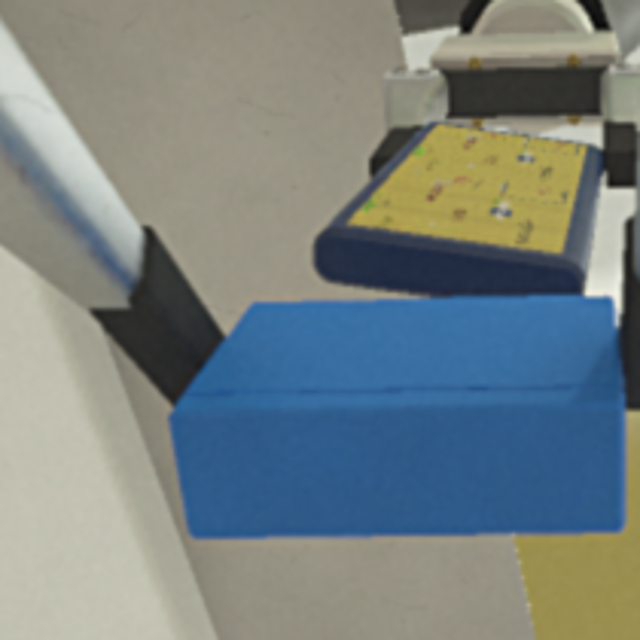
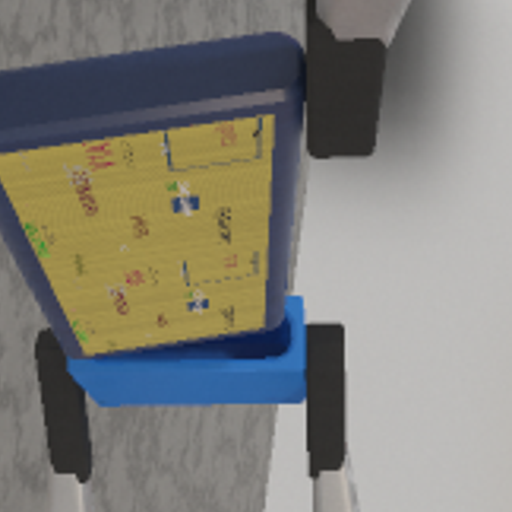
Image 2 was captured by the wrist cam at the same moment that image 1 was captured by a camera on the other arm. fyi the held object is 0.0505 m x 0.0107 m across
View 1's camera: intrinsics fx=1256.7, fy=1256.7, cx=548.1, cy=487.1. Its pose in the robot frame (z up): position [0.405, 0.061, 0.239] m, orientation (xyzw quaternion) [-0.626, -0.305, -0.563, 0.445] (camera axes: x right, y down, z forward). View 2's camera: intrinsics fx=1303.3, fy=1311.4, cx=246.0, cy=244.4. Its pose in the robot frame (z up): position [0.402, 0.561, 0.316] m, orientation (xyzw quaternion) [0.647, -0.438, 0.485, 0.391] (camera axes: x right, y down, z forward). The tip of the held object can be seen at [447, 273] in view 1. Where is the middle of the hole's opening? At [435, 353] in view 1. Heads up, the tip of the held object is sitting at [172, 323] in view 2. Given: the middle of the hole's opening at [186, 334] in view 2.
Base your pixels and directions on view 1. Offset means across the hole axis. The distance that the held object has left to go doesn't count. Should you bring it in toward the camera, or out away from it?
Out away from it

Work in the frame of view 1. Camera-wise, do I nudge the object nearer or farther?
farther

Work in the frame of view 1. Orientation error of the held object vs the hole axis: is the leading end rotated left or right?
left

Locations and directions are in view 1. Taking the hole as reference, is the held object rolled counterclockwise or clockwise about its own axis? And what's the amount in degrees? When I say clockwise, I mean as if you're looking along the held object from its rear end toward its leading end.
9° counterclockwise

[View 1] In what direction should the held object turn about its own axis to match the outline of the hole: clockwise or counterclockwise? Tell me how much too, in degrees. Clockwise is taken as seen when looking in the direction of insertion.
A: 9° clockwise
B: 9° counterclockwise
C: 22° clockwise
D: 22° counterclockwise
A

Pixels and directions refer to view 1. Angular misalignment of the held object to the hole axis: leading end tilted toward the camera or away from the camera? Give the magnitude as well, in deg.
0°

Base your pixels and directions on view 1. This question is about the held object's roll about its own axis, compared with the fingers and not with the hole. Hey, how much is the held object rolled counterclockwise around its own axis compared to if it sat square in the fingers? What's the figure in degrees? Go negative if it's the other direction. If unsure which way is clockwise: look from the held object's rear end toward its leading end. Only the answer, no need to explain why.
9

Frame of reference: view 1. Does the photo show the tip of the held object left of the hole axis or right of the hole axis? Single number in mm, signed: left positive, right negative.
1.8
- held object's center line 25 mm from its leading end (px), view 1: [465, 240]
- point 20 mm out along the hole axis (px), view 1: [446, 314]
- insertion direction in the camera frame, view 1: [-0.02, 0.44, -0.90]
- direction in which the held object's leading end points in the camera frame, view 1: [-0.07, 0.42, -0.90]
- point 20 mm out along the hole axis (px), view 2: [178, 314]
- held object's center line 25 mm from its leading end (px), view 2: [166, 292]
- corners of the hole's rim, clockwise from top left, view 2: [82, 312], [290, 308], [291, 357], [81, 360]
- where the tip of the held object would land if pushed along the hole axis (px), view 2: [184, 352]
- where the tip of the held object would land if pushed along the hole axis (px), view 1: [431, 327]

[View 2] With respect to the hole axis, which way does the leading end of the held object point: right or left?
left

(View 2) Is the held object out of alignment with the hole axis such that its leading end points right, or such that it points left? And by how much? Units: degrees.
3° left
